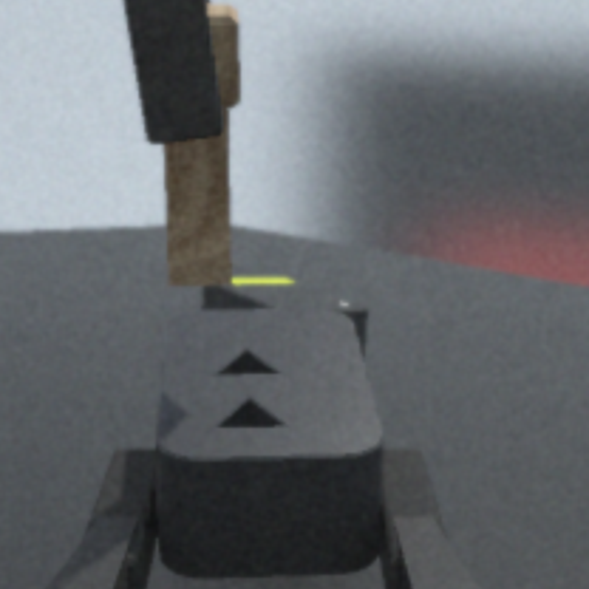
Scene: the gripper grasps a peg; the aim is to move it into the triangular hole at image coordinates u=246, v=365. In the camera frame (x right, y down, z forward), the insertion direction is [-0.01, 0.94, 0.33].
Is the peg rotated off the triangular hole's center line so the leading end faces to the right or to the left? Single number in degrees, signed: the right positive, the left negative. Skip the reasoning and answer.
1
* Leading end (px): [200, 278]
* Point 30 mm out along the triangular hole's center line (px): [246, 143]
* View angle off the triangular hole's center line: 63 deg
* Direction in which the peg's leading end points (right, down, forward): [0.00, 0.94, 0.33]
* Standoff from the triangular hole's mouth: 12.1 mm
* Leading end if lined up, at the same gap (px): [246, 279]
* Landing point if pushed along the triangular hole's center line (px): [202, 363]
